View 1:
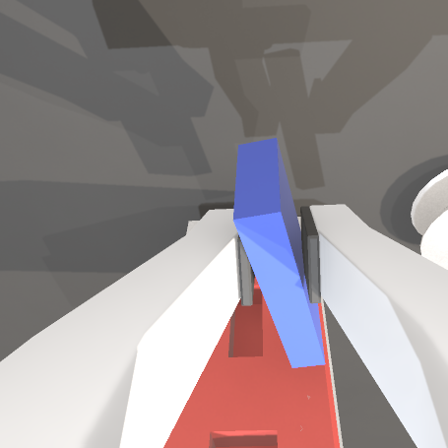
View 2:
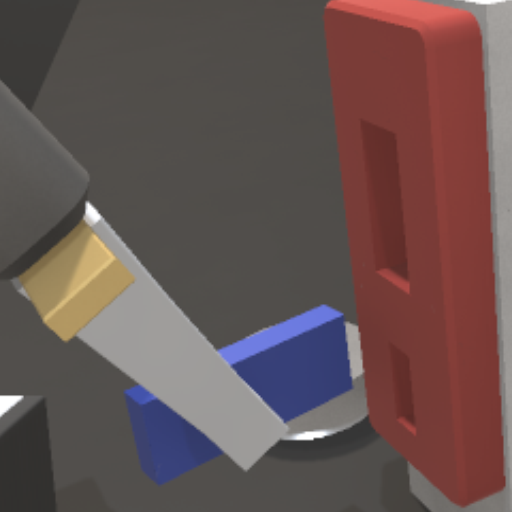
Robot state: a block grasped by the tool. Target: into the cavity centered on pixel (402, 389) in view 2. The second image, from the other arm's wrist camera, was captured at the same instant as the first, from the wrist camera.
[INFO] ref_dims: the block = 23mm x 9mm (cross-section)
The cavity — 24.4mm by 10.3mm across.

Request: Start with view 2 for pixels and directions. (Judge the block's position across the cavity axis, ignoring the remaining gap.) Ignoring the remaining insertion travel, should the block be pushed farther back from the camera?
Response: No.
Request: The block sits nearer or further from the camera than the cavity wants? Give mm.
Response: Further, 10.8 mm.
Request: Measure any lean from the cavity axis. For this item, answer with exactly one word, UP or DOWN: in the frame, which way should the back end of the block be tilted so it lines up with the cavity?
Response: UP
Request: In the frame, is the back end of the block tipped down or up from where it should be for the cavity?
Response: down
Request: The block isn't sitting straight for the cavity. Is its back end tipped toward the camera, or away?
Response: Toward
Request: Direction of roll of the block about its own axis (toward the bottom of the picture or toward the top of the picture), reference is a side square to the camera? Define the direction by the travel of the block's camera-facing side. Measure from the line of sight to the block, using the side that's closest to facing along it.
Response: down
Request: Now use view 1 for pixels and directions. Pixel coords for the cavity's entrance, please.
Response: (246,318)
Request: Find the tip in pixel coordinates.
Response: (305,325)
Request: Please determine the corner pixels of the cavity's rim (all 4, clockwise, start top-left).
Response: (232,286), (262,285), (262,356), (228,357)
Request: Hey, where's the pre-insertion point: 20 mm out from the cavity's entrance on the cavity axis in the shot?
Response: (241,281)
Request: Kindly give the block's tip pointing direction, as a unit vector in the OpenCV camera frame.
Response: [0.23, 0.77, 0.60]
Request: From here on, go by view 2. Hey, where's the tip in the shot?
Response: (338,346)
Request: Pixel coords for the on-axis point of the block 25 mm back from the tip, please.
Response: (261,382)
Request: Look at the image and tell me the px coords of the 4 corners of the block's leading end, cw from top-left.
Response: (323,304), (343,314), (353,388), (333,377)
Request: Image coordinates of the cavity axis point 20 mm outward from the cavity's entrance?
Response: (335,414)
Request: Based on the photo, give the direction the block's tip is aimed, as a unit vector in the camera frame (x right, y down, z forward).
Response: [0.78, -0.32, 0.54]
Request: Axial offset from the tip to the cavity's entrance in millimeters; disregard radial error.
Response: 9.0 mm
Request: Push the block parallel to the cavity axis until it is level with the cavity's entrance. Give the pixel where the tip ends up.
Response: (367,336)
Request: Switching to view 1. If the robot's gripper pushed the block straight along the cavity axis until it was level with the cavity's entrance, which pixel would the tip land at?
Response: (304,341)
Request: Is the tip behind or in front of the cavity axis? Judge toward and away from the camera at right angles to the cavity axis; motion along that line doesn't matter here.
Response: in front
